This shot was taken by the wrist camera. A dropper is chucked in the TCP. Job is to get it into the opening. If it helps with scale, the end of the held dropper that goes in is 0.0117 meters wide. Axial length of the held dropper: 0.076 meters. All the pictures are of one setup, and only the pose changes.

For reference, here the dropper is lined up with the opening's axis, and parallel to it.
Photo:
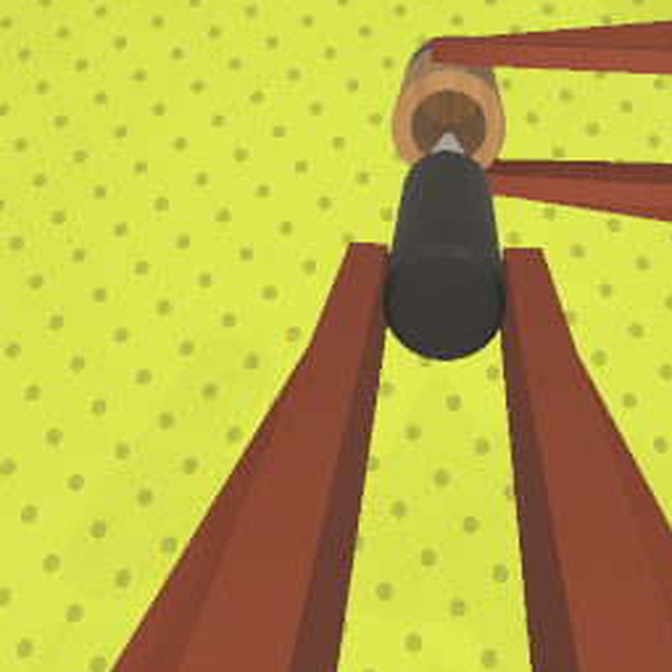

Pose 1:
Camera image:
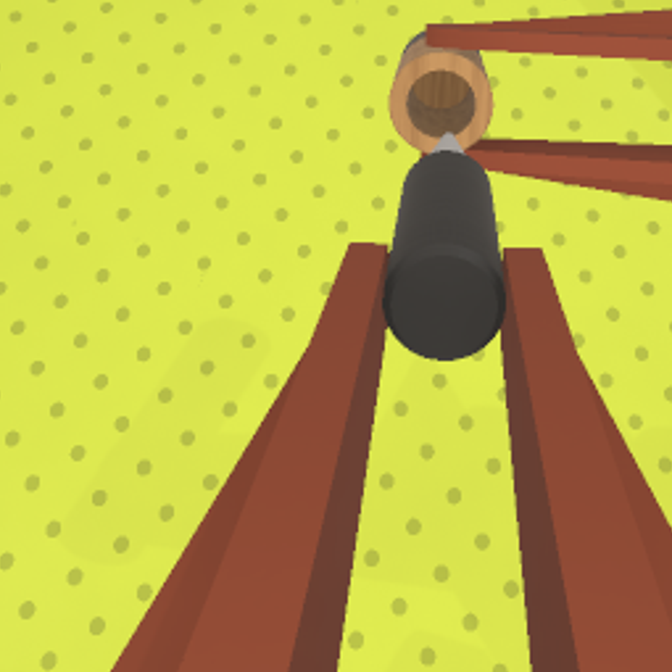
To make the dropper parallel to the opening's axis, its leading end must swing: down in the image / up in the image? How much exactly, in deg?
Down, 1°

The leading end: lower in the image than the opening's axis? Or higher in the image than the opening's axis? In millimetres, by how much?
Lower, 1.5 mm

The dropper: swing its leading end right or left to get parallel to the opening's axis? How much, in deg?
Left, 1°

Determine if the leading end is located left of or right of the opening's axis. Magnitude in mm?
Right, 1.5 mm

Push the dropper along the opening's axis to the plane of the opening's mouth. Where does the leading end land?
(447, 111)

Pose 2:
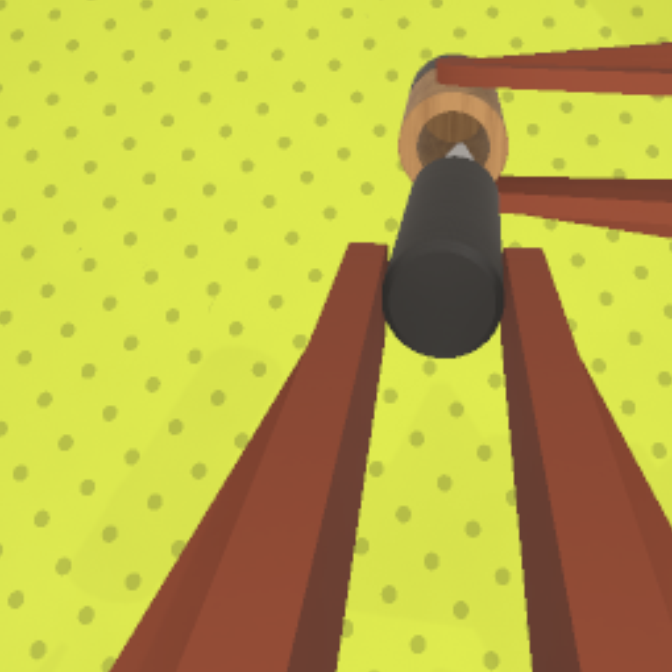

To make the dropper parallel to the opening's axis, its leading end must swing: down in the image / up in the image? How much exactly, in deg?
Up, 2°

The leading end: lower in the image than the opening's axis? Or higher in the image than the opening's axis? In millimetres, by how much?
Higher, 3.6 mm

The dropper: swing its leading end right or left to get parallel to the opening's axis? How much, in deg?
Left, 2°

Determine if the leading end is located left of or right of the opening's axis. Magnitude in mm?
Right, 1.4 mm

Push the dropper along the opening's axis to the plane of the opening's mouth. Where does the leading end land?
(459, 130)

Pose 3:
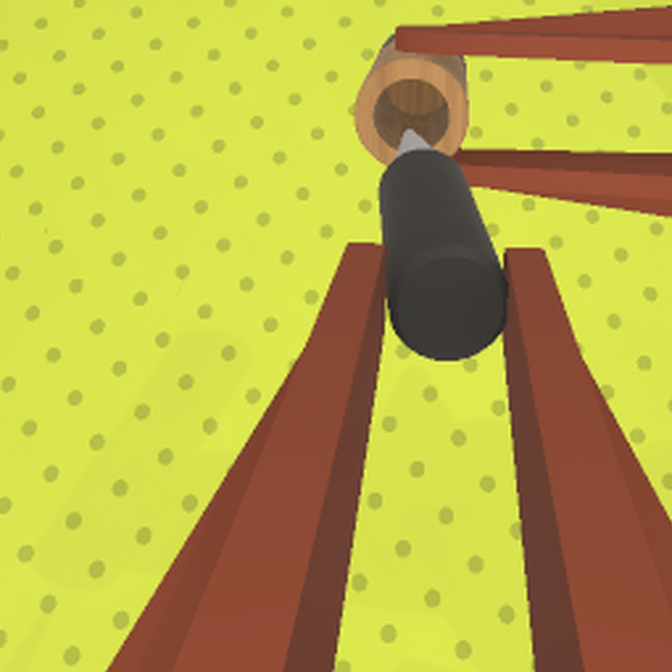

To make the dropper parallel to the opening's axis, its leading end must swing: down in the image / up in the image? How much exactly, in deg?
0°

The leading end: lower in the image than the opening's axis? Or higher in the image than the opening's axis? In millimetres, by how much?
Lower, 1.8 mm

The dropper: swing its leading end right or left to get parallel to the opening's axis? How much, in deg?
Right, 6°

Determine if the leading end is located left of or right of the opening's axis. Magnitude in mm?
Right, 0.1 mm

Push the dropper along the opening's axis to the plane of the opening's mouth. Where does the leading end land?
(411, 124)

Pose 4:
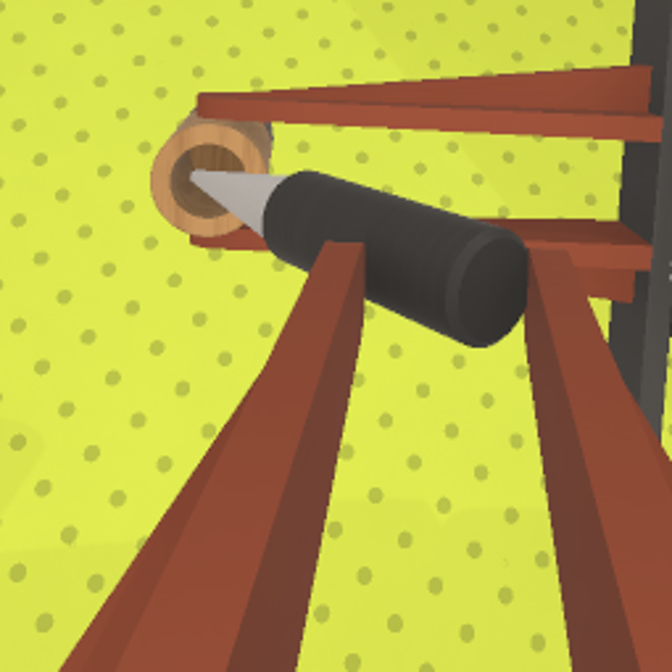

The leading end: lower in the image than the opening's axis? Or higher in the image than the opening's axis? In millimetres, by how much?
Higher, 6.3 mm

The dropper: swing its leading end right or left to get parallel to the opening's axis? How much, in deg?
Right, 33°

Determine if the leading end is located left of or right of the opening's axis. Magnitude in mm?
Right, 0.3 mm

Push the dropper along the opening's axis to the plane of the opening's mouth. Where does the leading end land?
(209, 151)

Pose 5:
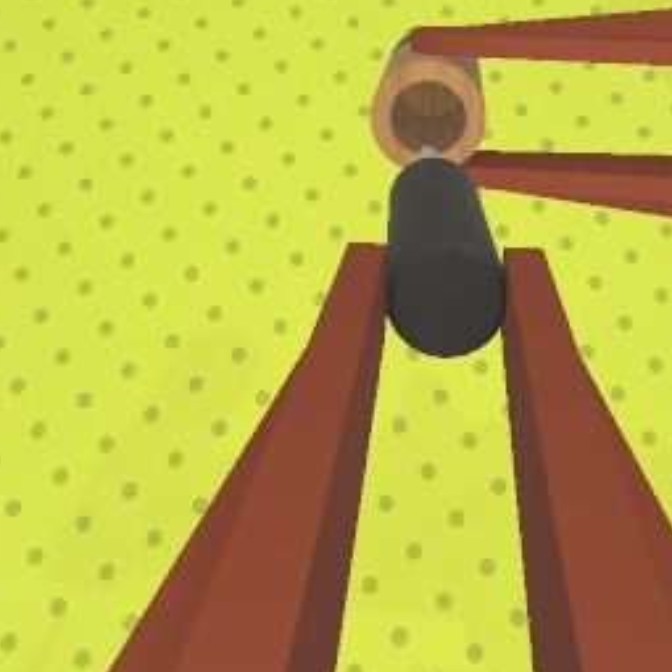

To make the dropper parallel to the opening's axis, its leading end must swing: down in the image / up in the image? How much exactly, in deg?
Up, 3°

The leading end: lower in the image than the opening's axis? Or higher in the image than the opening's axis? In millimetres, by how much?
Lower, 4.9 mm

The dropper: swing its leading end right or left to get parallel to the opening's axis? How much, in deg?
Right, 4°

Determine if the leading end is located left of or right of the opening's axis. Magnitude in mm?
Left, 0.1 mm

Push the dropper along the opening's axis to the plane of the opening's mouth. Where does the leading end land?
(427, 141)

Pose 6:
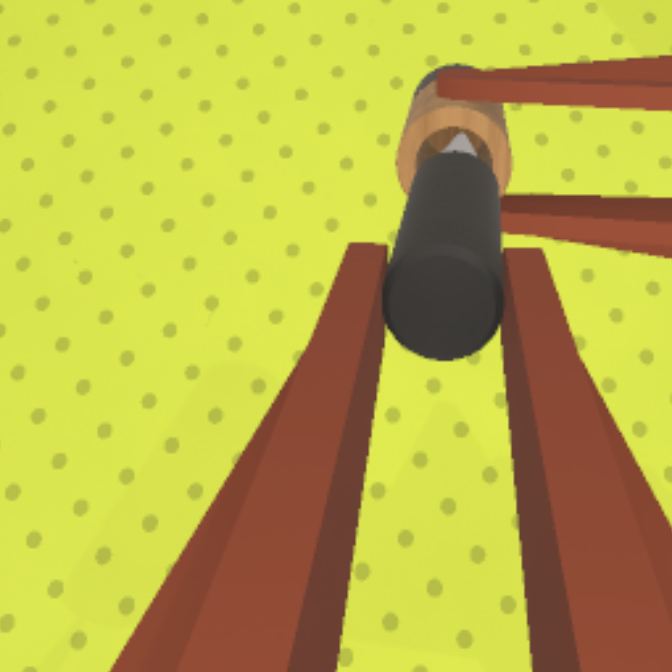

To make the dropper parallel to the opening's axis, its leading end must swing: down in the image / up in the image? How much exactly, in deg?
0°

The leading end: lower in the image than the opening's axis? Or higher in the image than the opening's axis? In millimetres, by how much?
Higher, 6.6 mm

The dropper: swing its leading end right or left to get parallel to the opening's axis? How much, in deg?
Left, 1°

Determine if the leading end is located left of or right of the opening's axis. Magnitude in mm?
Right, 1.5 mm

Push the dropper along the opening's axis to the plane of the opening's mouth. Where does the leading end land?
(461, 132)

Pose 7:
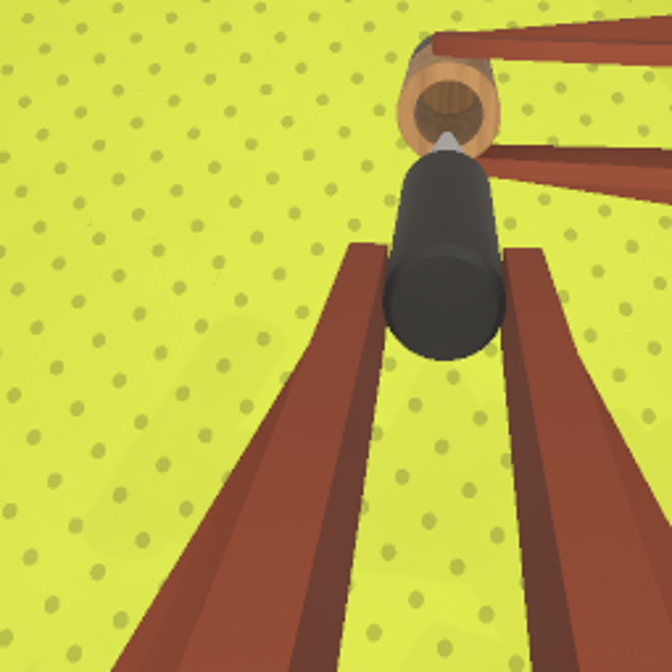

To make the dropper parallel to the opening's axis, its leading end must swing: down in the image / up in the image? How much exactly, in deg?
0°

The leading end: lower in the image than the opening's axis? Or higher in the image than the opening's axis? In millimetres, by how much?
Higher, 1.6 mm

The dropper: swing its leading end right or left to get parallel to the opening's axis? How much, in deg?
0°

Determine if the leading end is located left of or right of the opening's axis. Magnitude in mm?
Left, 0.1 mm

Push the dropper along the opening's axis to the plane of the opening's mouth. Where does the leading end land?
(448, 107)
